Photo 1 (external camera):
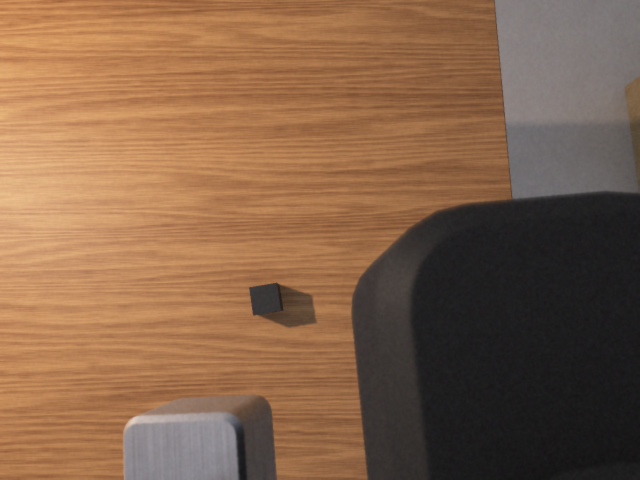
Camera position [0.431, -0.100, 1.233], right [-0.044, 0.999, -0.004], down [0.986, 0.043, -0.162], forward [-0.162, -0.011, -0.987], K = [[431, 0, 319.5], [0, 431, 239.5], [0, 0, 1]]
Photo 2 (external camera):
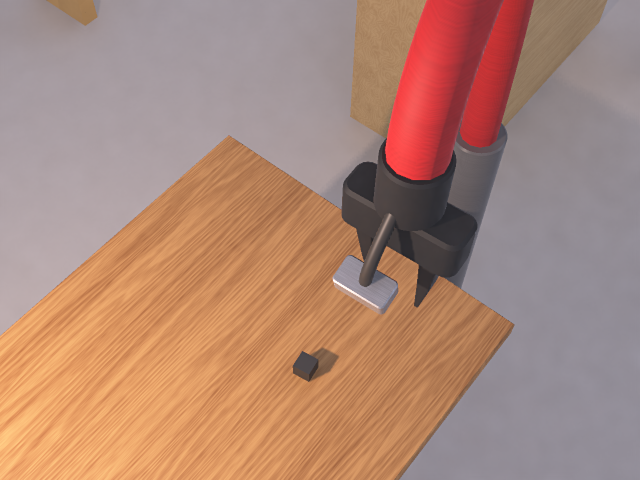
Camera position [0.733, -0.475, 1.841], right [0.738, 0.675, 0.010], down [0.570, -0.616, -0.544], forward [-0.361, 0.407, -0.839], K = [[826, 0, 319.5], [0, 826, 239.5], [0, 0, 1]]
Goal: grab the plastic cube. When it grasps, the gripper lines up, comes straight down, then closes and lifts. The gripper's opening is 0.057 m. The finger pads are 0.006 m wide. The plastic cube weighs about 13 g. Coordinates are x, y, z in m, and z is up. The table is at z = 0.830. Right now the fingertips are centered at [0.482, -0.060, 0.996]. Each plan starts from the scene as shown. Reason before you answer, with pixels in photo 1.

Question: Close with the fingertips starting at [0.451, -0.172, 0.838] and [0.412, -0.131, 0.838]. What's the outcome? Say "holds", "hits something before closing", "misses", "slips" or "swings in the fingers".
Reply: Open fingertips: [239, 330] and [288, 288]
Their height above the table: 0.008 m
Way in: clear.
The fingers overlap it by 0.016 m from their tips.
Width at the pads: 0.029 m
Once gripped, the pads press on it about 15° from head-on.
Weight: about 13 g
Center of mass: [266, 299], 0.006 m horizontally from the middle of where it's gripped
The pads can hold that.
Answer: holds

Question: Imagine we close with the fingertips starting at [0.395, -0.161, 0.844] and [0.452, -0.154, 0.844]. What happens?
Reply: Open fingertips: [255, 267] and [259, 331]
Their height above the table: 0.014 m
Way in: clear.
The fingers overlap it by 0.010 m from their tips.
Width at the pads: 0.024 m
Once gripped, the pads press on it head-on.
Weight: about 13 g
Center of mass: [266, 299], 0.008 m horizontally from the middle of where it's gripped
The pads can hold that.
Answer: It's held firmly, and lifts cleanly.

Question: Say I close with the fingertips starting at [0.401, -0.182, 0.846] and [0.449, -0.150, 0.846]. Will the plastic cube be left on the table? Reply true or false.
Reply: Open fingertips: [232, 273] and [263, 328]
Their height above the table: 0.016 m
Way in: clear.
The fingers overlap it by 0.008 m from their tips.
They meet a corner or a slope.
That's too steep for friction to hold.
Answer: true

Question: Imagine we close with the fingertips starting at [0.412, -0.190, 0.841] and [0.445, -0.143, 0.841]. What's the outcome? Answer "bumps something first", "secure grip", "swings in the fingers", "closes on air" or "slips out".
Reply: Open fingertips: [223, 285] and [272, 324]
Their height above the table: 0.011 m
Way in: clear.
The fingers overlap it by 0.013 m from their tips.
They meet a corner or a slope.
That's too steep for friction to hold.
Answer: slips out
